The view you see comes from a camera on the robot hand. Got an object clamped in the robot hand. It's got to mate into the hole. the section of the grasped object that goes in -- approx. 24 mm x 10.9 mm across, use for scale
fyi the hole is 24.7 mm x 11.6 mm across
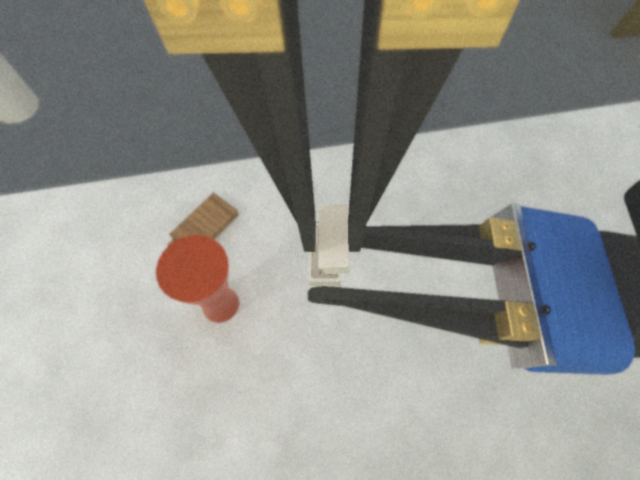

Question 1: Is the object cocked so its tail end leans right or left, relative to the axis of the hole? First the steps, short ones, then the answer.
Leading end at (336, 245)
10 mm back along its center line: (334, 238)
If it were straight, that would be at (337, 236)
The difference has a component of 2.9 px left
At about 2.54 px/mm, that's 2.9 / 2.54 = 1.1 mm
Its tail end leans asin(1.1 / 10) = 6° that way, so its leading end points right
So: left
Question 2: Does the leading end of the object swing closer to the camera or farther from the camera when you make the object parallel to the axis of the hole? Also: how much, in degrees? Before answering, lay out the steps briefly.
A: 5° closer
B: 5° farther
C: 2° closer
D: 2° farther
If it were straight, the object would be seen about 23° from end-on
It's seen about 18° from end-on
Its tail end leans 23 - 18 = 5° closer to the camera, so its leading end points farther from the camera
So: A
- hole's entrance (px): (324, 251)
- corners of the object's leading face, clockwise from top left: (323, 219), (349, 218), (350, 273), (324, 274)
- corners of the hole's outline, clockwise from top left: (312, 225), (338, 225), (338, 278), (311, 278)
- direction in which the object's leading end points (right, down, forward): [0.14, 0.30, 0.94]
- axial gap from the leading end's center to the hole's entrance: 6.0 mm
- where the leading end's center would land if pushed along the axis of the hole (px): (336, 251)
